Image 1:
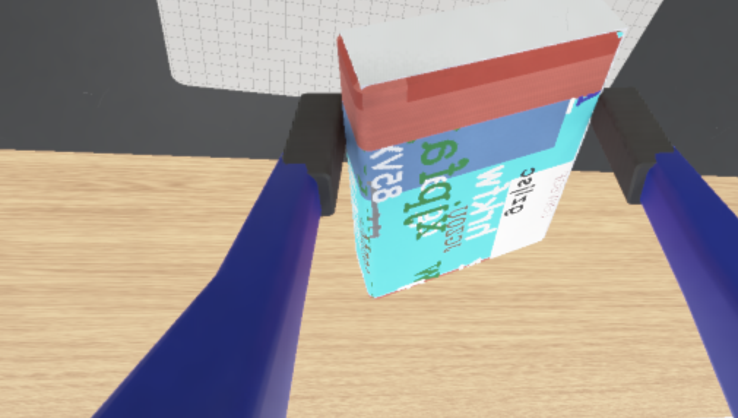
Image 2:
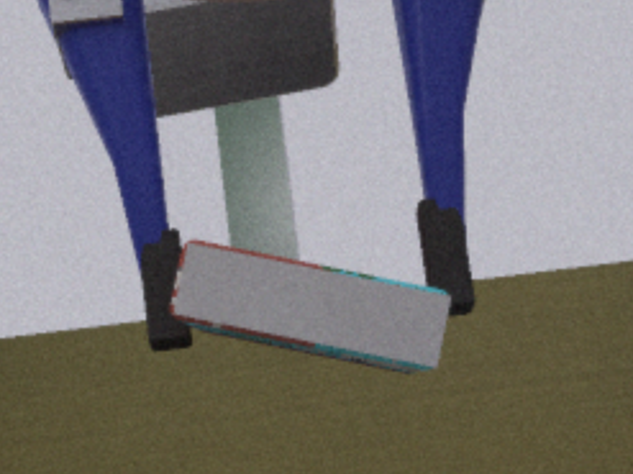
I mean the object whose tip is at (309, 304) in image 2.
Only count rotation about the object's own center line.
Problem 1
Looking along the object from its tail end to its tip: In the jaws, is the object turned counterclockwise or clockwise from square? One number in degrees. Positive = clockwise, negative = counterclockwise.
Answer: -18
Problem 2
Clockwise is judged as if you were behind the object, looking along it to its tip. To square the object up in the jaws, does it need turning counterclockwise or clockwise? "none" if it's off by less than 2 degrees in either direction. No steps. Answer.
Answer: clockwise
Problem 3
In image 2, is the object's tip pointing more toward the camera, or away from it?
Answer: toward
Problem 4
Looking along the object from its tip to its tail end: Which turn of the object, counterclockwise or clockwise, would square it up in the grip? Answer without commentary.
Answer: counterclockwise
